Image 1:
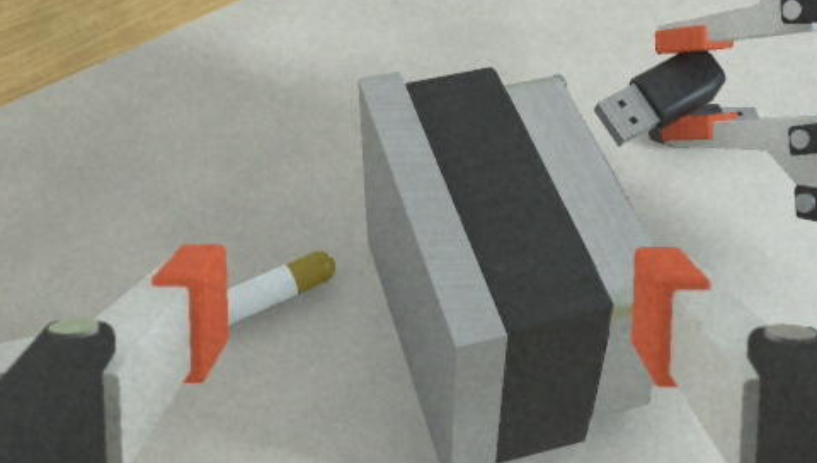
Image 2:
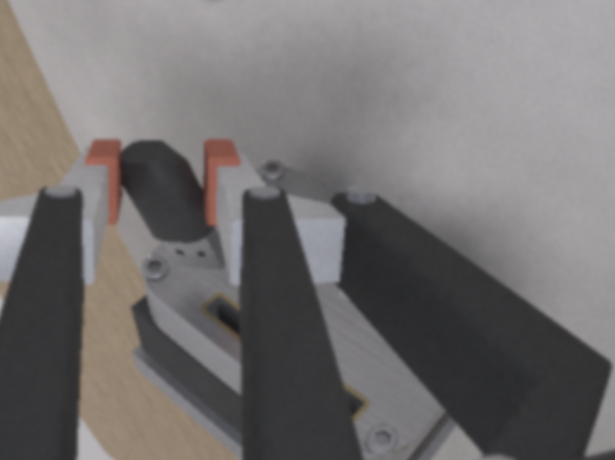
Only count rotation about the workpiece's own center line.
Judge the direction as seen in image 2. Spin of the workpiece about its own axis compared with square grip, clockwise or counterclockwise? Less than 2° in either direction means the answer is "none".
clockwise

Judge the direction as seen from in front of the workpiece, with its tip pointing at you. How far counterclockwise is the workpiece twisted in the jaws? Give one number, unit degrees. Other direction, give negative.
24

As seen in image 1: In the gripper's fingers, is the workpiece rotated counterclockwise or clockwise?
counterclockwise

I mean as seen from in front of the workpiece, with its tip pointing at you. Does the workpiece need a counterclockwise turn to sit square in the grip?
no
